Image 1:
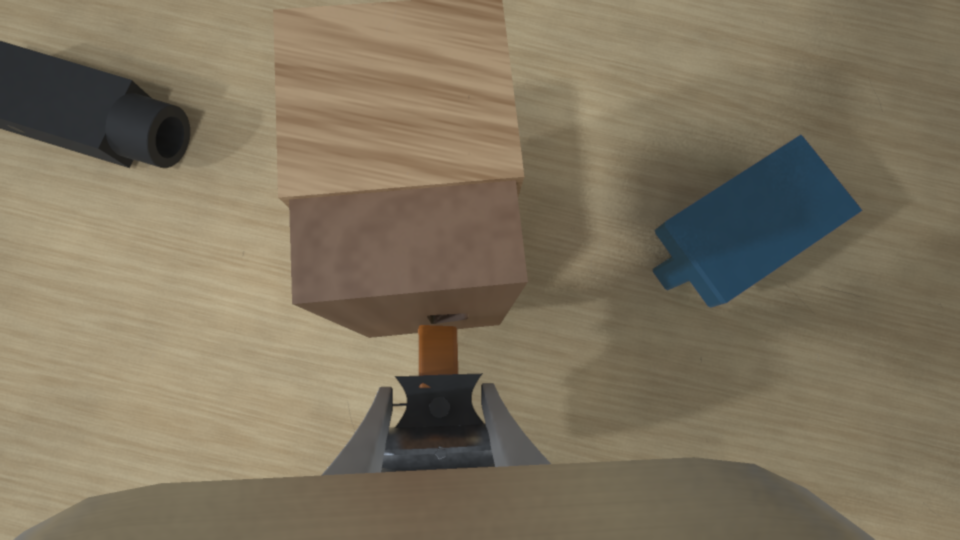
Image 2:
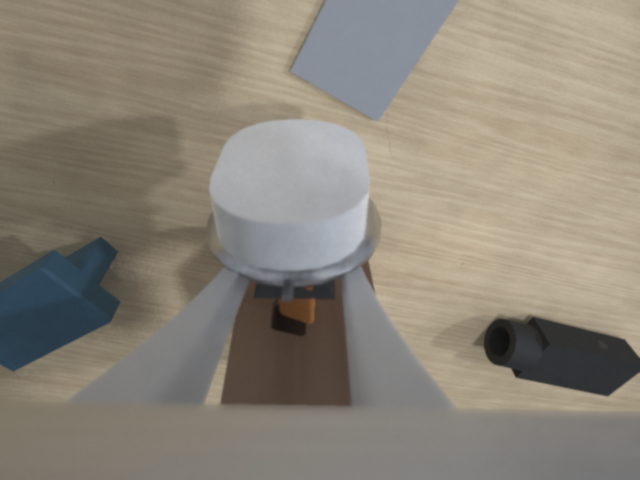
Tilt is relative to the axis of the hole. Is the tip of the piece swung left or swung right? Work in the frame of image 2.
It's swung left.
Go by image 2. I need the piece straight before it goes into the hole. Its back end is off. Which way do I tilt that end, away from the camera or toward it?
Away from the camera.
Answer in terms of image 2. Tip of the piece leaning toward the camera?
No
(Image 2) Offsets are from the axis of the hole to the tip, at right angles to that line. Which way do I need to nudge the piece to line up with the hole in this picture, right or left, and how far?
Left, 3.6 mm
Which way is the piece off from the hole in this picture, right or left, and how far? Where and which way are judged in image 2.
Right, 3.6 mm
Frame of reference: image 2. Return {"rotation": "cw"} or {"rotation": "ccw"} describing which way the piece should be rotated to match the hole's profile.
{"rotation": "ccw"}
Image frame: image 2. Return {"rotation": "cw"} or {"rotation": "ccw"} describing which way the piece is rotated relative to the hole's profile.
{"rotation": "cw"}
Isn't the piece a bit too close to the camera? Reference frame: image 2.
No
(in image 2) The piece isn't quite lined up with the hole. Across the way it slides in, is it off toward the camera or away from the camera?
away
